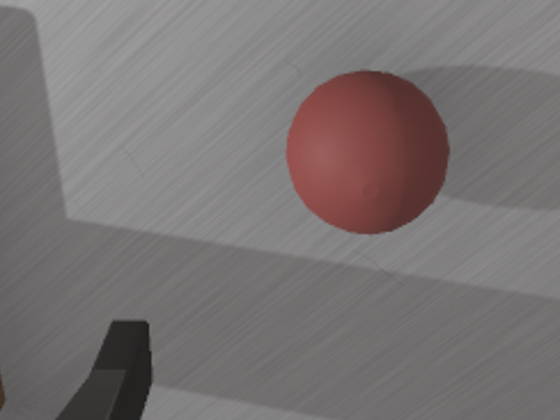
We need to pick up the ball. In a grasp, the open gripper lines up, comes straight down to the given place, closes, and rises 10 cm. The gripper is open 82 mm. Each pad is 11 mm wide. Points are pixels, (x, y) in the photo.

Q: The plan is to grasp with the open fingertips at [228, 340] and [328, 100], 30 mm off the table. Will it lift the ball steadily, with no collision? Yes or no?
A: No
